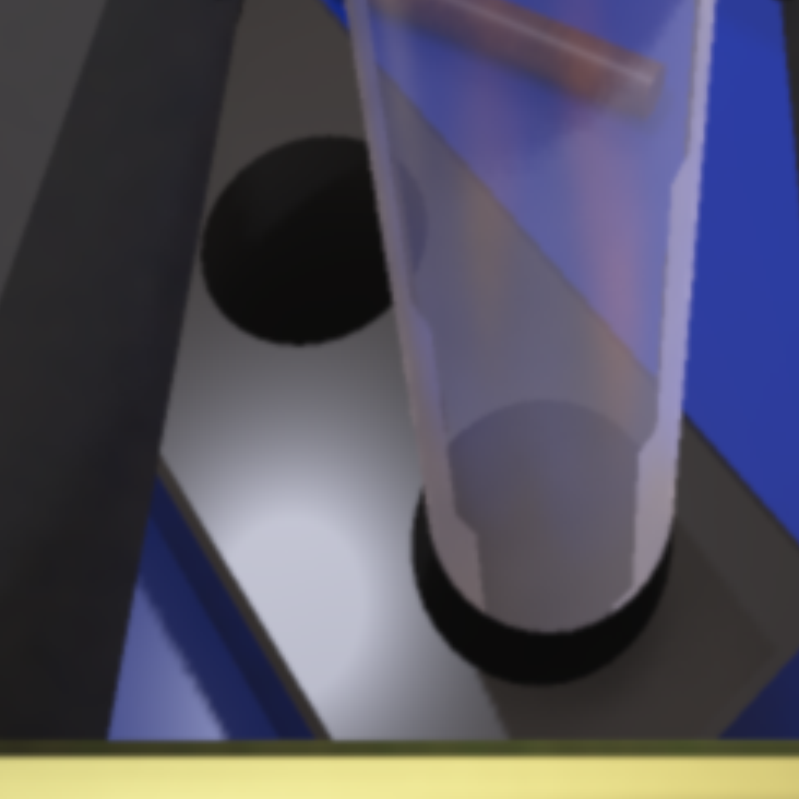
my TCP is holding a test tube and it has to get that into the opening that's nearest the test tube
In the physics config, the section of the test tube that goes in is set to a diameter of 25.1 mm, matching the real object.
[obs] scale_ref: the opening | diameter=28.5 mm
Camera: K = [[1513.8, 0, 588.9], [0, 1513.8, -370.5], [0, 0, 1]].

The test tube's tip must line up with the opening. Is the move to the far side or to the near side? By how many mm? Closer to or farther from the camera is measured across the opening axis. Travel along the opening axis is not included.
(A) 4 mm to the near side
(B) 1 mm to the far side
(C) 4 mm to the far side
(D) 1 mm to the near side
B

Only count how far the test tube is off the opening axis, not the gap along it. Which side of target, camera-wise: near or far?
Near.

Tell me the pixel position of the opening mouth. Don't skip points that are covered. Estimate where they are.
x=541, y=533

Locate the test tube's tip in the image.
x=550, y=496

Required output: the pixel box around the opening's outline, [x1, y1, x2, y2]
[410, 400, 672, 686]

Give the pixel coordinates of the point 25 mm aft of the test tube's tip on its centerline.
x=546, y=381

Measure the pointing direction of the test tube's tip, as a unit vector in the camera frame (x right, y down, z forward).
[0.00, 0.78, 0.63]

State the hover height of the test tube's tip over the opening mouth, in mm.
13 mm

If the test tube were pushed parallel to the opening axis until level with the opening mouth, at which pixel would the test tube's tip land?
x=552, y=546

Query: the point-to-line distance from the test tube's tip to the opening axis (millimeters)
2 mm
